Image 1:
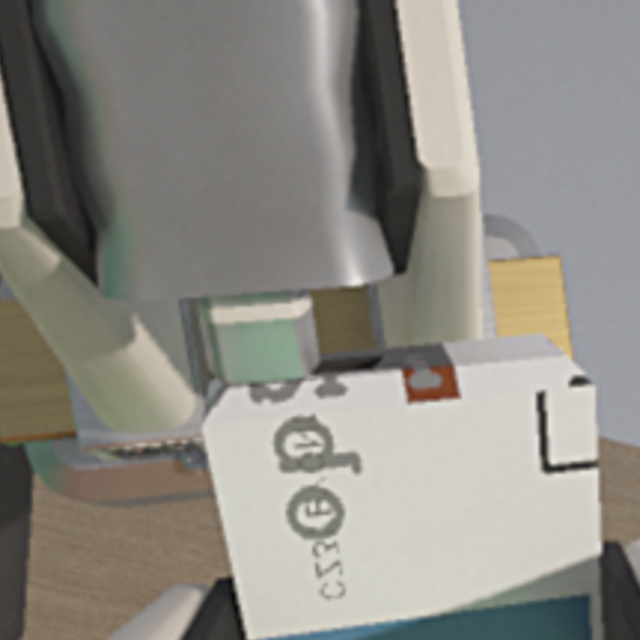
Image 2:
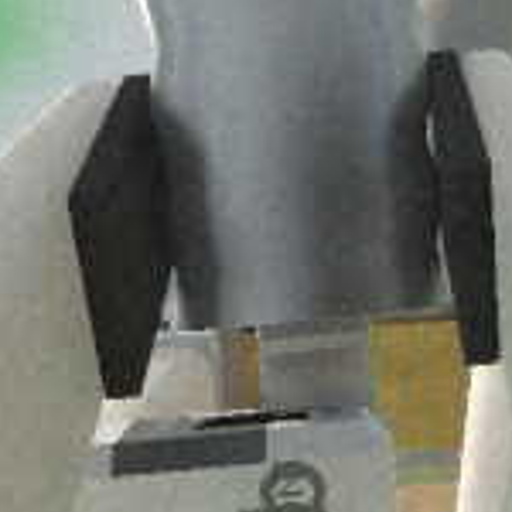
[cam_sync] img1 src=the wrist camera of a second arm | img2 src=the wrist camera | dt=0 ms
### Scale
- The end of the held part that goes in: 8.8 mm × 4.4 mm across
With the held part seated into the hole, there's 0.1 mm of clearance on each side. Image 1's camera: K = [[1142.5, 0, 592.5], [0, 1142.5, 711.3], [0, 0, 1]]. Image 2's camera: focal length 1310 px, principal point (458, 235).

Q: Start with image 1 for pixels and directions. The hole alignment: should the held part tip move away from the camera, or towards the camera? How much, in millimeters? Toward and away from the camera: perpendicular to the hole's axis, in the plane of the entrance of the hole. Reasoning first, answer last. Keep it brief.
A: Image 1: tip at (265, 374), hole at (330, 366)
Image 2: tip at (322, 405), hole at (253, 418)
Let g be the gap along the axis, d the offset away from image 1's camera, and s the offset to the right in image 1
s ≈ -5.3 mm
In image 1 it looks -0.2 mm out along the axis: 0.97 g + 0.23 d + 0.01 s = -0.2
In image 2 it looks 0.4 mm out along the axis: 0.98 g - 0.17 d + 0.01 s = 0.4
Solving: g = 0.2 mm, d = -1.5 mm
Final answer: away, 1.5 mm

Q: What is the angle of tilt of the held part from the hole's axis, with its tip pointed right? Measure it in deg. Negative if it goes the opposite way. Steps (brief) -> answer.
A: Tip at (265, 374)
20 mm back along its center line: (216, 95)
If it were straight, that would be at (214, 95)
The difference has a component of 2.5 px right
At about 14.33 px/mm, that's 2.5 / 14.33 = 0.2 mm
Its tail end leans asin(0.2 / 20) = 1° that way, so its tip points left
Final answer: -1
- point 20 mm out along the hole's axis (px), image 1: (288, 94)
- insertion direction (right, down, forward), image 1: [0.04, 0.86, 0.51]
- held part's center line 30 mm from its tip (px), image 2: (284, 26)
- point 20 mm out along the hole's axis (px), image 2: (230, 161)
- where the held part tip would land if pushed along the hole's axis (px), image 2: (322, 408)
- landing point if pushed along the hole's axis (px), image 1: (266, 377)

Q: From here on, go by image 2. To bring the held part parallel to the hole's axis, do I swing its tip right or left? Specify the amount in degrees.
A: 0°
